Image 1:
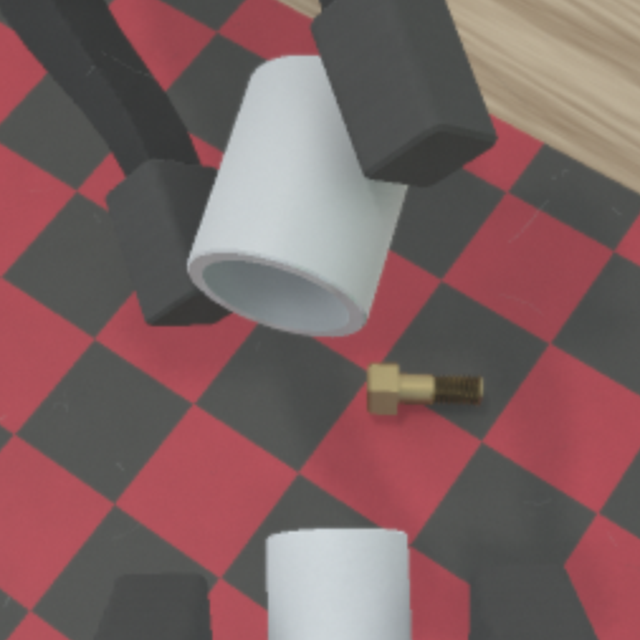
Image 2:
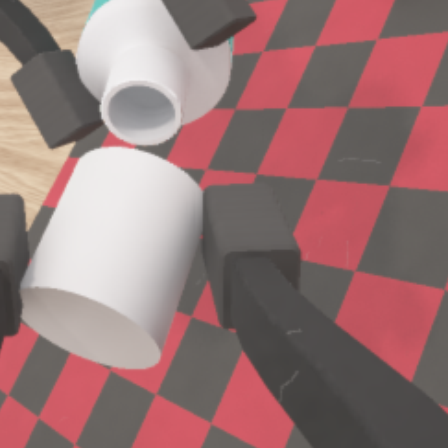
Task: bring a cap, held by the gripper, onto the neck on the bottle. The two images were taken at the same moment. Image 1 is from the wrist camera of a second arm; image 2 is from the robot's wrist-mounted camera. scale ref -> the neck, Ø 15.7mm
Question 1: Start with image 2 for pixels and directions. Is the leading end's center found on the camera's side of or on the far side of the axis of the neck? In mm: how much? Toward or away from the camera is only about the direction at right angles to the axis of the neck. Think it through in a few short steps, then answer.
Image 2: leading end at (141, 190), neck at (141, 113)
Image 1: leading end at (275, 297), neck at (336, 536)
Let g be the gap along the axis, d the offset away from image 2's camera, and s the offset to the right in image 2
s ≈ 2.8 mm
In image 2 it looks 11.7 mm out along the axis: 0.59 g + 0.81 d - 0.01 s = 11.7
In image 1 it looks 27.6 mm out along the axis: 0.99 g - 0.07 d - 0.08 s = 27.6
Solving: g = 27.7 mm, d = -5.7 mm
=> Camera's side, 5.7 mm
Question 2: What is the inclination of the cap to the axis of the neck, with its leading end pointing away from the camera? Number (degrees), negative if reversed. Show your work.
If it were straight, the cap would be seen about 42° from end-on
It's seen about 58° from end-on
Its back end leans 58 - 42 = 16° away from the camera, so its leading end points towards the camera
=> -16
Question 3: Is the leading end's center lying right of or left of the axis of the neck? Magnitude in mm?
Right, 2.8 mm
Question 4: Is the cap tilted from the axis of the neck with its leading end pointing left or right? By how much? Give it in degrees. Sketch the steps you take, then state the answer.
Leading end at (141, 190)
20 mm back along its center line: (96, 302)
If it were straight, that would be at (121, 287)
The difference has a component of 21.7 px left
At about 7.27 px/mm, that's 21.7 / 7.27 = 3.0 mm
Its back end leans asin(3.0 / 20) = 9° that way, so its leading end points right
=> Right, 9°
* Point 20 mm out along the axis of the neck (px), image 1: (331, 362)
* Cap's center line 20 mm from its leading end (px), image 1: (325, 145)
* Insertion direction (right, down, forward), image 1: [0.02, 0.99, -0.16]
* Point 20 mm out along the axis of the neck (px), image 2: (125, 182)
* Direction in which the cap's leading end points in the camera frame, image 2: [0.37, -0.74, 0.57]
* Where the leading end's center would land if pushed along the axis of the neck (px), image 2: (161, 92)
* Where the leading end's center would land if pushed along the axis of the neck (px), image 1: (280, 536)
